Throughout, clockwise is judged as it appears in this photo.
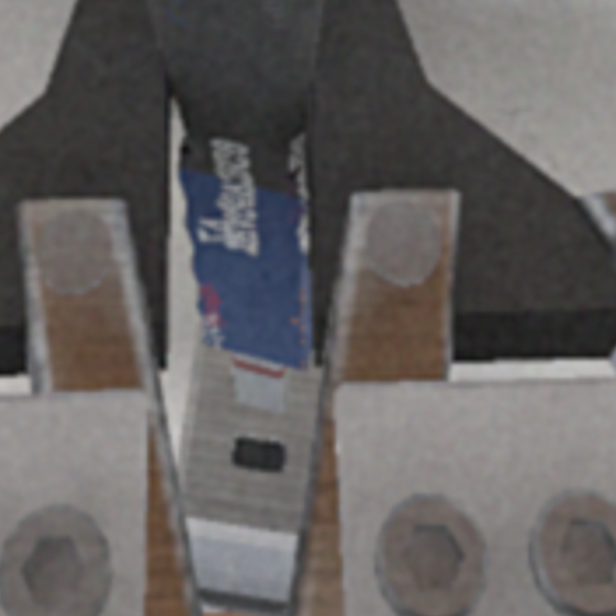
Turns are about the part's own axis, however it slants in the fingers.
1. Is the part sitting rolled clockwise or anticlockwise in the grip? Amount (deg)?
Clockwise, 16.5 degrees

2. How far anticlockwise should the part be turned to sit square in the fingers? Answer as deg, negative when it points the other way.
+16.5
